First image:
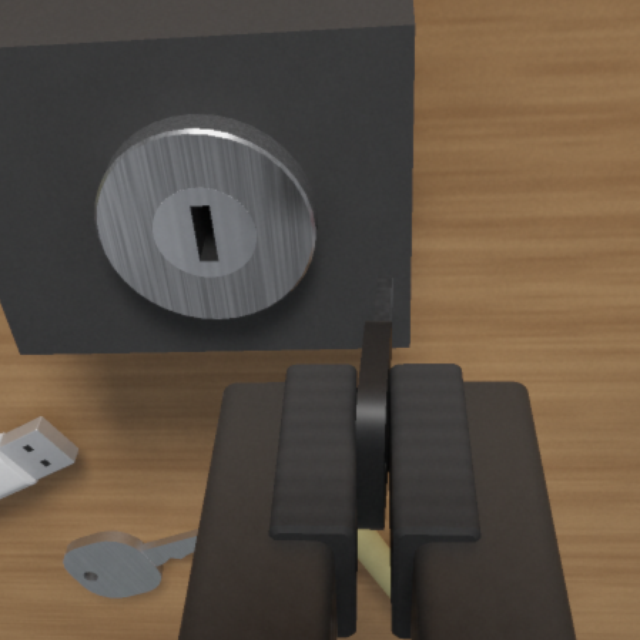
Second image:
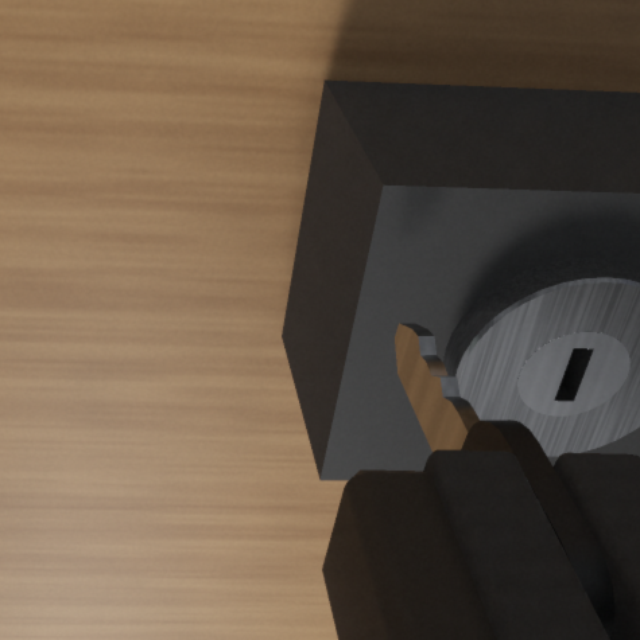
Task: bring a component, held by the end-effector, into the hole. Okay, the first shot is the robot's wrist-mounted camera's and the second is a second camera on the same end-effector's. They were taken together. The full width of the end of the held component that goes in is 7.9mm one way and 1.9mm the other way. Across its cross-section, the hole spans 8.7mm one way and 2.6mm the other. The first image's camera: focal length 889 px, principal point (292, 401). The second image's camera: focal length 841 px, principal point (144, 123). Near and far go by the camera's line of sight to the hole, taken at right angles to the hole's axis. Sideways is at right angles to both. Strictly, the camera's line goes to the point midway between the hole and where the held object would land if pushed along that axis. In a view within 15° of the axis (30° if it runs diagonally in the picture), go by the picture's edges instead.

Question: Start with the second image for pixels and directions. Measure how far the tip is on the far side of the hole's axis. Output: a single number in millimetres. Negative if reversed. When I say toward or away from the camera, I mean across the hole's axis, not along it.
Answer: -20.6

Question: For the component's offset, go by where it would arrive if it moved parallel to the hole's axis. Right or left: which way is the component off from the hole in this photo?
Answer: It's off to the left.

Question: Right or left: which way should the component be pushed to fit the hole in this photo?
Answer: It should be pushed to the right.

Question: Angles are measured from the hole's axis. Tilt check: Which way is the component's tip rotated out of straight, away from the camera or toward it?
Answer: The tip is rotated 5° toward the camera.
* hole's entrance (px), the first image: (204, 234)
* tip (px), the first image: (385, 289)
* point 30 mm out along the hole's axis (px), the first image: (167, 388)
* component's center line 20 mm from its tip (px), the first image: (378, 381)
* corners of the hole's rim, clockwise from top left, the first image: (189, 205), (209, 205), (218, 260), (199, 261)
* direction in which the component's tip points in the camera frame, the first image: [0.12, -0.64, 0.76]
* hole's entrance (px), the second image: (573, 375)
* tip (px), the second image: (404, 330)
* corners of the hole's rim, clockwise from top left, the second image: (573, 347), (593, 348), (573, 401), (553, 400)
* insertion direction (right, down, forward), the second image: [-0.03, -0.45, 0.89]
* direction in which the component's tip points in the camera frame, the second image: [-0.08, -0.51, 0.85]
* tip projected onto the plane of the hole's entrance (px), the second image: (399, 318)
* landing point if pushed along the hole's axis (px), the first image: (385, 279)
